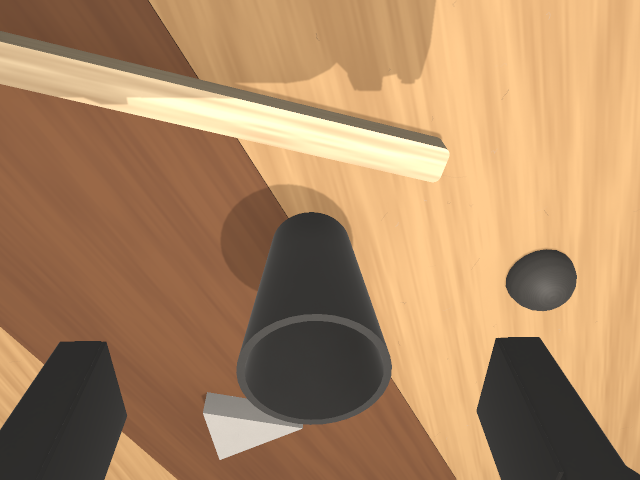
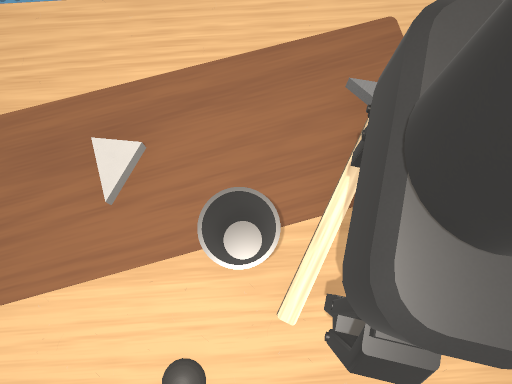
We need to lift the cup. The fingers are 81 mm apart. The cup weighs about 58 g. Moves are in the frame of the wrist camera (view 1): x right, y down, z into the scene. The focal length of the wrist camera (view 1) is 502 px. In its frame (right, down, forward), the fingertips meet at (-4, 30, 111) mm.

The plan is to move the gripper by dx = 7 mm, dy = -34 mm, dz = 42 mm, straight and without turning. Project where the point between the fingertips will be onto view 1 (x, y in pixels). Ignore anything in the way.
(331, 229)

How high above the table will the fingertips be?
121 mm

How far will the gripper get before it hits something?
All the way

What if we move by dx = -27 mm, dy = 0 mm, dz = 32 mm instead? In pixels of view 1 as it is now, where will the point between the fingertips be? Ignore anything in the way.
(212, 347)

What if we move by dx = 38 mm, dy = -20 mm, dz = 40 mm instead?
(434, 274)

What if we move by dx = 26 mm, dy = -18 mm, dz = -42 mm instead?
(483, 329)

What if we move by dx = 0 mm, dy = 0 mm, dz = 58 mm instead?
(310, 330)
